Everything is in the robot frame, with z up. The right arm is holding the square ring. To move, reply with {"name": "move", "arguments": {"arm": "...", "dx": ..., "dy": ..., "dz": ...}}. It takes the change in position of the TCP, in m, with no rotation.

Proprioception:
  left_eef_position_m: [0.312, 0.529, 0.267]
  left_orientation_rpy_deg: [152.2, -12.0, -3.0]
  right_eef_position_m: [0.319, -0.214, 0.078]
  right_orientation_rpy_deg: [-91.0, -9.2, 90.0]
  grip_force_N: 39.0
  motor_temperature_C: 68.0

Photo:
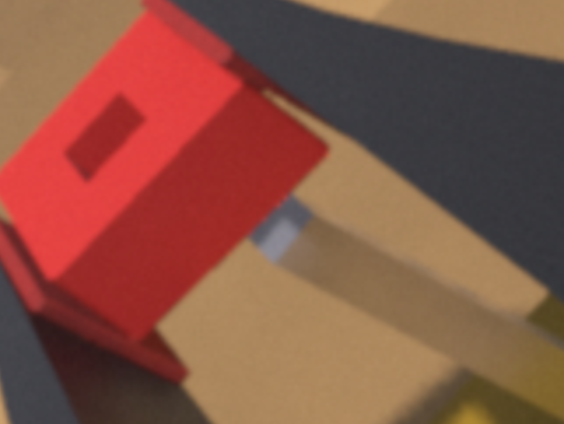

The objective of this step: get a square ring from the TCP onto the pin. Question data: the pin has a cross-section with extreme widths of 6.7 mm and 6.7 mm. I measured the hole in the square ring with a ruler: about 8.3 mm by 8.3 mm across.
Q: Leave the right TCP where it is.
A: {"name": "move", "arguments": {"arm": "right", "dx": 0.000, "dy": 0.000, "dz": 0.000}}
